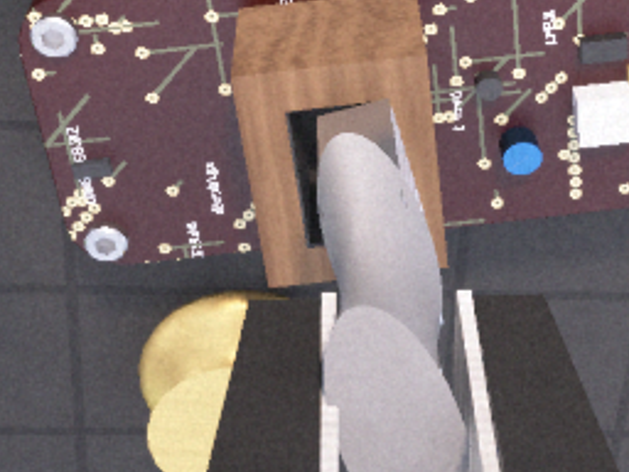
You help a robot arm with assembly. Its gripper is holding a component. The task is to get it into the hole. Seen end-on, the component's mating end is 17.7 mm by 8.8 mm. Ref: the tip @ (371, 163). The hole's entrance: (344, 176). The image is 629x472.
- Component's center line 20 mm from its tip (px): (384, 281)
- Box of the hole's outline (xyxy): [288, 103, 397, 245]
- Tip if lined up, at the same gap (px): (344, 191)
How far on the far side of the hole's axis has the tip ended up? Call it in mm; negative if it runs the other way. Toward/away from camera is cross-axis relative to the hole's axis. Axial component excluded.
-3.9
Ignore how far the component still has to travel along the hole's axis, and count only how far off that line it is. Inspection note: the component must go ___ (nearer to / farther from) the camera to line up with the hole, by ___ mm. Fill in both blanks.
Farther from, 3.9 mm
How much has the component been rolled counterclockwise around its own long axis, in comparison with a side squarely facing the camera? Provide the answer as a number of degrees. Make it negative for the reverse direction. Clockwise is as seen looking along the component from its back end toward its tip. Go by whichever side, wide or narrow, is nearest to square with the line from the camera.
+10
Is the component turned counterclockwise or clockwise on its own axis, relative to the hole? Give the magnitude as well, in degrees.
9 degrees counterclockwise
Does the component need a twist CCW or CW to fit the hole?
It needs a 9° twist CW.
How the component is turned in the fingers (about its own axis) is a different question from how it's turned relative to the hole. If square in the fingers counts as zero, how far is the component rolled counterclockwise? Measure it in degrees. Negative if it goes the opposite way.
+15
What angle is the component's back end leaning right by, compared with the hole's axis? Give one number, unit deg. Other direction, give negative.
+1
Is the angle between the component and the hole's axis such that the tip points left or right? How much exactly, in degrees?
1 degree left
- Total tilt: 1 degree
